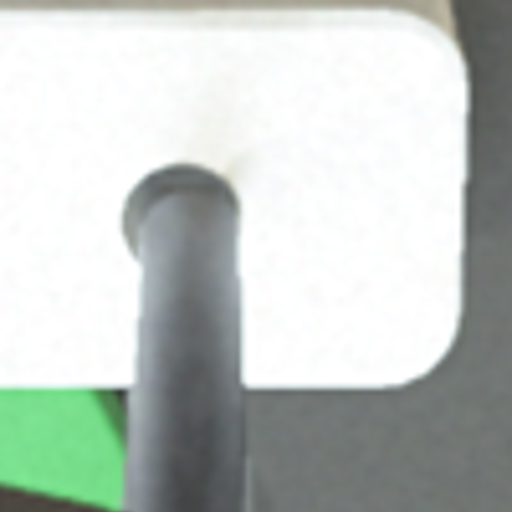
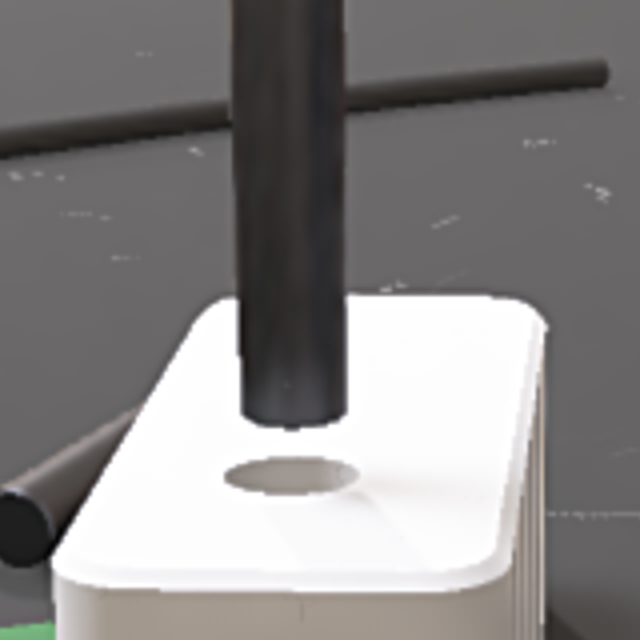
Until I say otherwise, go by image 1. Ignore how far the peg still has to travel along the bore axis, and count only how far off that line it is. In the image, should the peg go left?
Yes
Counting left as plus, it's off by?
-0.8 mm
